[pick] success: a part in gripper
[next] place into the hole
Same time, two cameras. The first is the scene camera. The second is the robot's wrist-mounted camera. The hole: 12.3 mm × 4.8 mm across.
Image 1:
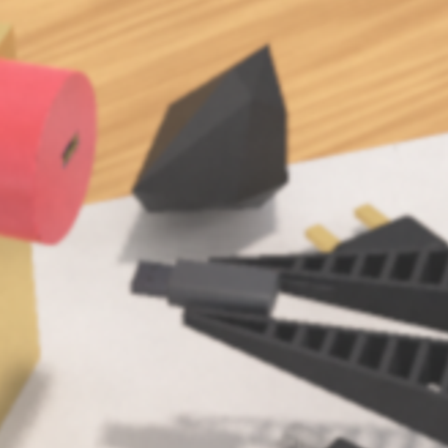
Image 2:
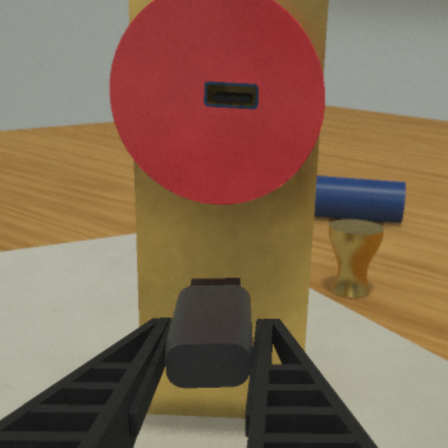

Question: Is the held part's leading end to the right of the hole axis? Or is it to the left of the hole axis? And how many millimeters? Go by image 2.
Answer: Left, 4 mm
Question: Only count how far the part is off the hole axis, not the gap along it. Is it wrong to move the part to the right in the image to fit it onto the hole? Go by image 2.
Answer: No
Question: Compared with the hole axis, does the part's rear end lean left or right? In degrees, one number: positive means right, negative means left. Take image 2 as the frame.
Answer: 4
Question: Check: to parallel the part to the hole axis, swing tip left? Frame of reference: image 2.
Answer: No
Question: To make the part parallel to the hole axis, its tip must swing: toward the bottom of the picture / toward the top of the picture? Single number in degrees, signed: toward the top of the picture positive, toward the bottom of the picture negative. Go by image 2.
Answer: 1
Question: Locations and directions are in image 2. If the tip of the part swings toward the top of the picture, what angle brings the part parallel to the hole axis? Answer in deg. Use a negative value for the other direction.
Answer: 1
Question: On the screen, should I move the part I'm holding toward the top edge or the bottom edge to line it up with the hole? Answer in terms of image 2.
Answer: top
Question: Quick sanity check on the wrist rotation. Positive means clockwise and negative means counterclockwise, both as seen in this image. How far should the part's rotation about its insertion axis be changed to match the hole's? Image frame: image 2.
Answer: 2°
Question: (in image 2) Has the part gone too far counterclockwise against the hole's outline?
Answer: Yes
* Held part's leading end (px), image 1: x=134, y=277
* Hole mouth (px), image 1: x=70, y=149
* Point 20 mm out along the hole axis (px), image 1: x=133, y=160
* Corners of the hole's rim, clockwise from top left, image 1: x=77, y=132, x=77, y=144, x=63, y=166, x=62, y=154
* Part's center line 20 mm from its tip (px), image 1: x=198, y=285
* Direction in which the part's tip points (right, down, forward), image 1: [-0.90, -0.09, 0.42]
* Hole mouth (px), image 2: x=231, y=95
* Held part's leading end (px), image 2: x=216, y=286
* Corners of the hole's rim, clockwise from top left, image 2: x=206, y=84, x=256, y=86, x=255, y=106, x=206, y=103
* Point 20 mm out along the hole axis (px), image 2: x=223, y=103
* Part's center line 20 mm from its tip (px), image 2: x=213, y=317
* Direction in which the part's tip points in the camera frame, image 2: [-0.08, -0.33, 0.94]
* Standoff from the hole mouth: 19 mm
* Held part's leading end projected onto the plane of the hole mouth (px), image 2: x=223, y=261
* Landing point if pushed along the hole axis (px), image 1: x=76, y=265
